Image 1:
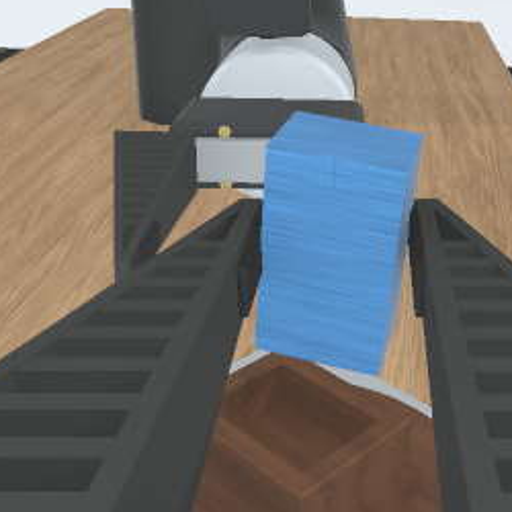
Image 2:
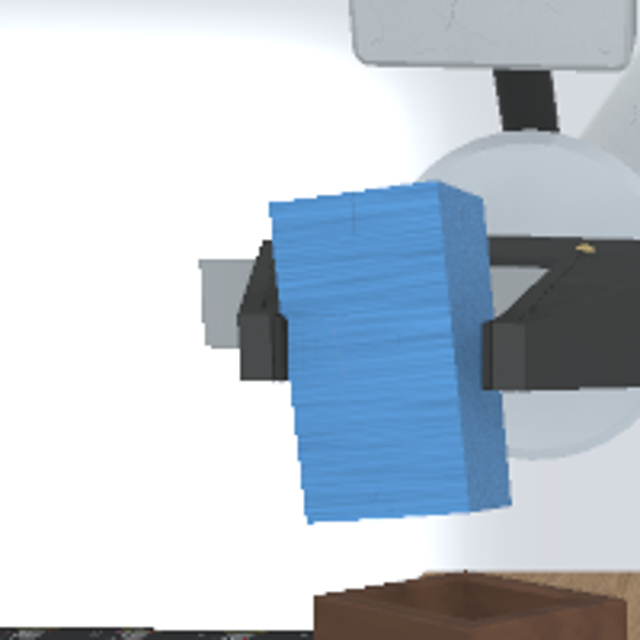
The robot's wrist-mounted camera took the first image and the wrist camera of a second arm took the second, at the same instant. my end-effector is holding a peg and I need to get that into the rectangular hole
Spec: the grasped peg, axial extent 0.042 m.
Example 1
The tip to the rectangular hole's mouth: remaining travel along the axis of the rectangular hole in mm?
13 mm
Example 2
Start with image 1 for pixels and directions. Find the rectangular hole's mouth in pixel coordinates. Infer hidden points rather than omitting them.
[291, 410]
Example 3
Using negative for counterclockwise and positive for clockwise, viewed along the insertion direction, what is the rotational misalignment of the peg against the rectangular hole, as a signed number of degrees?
-30°
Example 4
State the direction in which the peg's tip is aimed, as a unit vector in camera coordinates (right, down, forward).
[-0.11, 0.89, 0.45]
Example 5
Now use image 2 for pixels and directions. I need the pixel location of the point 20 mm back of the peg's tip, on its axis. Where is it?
[395, 367]
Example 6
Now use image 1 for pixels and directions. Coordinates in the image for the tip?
[327, 335]
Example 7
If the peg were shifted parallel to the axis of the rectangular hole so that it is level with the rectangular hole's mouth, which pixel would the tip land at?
[326, 390]
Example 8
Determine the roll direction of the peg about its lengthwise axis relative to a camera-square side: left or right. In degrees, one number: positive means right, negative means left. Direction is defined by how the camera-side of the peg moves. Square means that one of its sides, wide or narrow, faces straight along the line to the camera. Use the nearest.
-11
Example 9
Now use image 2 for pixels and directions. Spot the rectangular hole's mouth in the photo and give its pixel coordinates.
[467, 596]
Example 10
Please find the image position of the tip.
[411, 515]
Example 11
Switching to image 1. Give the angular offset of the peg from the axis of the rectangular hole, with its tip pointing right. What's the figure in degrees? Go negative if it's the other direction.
-4
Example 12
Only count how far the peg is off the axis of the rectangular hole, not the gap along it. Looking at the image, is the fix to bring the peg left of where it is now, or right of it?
The fix is to bring it left.
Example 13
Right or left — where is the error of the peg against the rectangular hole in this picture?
Right
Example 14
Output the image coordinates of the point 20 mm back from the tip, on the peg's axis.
[336, 248]
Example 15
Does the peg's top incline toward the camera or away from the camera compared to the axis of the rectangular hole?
toward
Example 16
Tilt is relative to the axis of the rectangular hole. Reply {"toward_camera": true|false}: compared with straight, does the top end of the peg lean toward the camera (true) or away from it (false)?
{"toward_camera": true}
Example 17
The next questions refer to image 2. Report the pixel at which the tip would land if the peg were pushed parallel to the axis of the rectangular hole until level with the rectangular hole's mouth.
[415, 605]
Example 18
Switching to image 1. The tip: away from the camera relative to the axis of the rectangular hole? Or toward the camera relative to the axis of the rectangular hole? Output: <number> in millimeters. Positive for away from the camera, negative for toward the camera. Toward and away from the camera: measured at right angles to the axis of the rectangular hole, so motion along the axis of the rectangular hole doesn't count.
6
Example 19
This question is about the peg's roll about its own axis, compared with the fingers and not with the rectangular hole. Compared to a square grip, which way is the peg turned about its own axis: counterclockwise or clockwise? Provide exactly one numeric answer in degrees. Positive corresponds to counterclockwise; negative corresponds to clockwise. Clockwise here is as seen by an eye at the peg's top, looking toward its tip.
-12
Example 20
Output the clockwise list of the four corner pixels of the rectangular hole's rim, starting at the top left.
[205, 402], [282, 360], [378, 418], [301, 470]
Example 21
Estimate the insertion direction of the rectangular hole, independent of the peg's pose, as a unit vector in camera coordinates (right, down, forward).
[-0.03, 0.93, 0.37]
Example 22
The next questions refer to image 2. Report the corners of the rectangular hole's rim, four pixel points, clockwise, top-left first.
[355, 594], [462, 576], [582, 599], [473, 619]
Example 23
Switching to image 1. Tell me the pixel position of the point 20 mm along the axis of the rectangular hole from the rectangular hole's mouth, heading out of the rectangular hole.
[291, 320]
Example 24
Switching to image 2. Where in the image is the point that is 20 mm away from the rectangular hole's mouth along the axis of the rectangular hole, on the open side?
[462, 457]
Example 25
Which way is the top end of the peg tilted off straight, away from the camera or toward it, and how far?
Away from the camera, 6 degrees
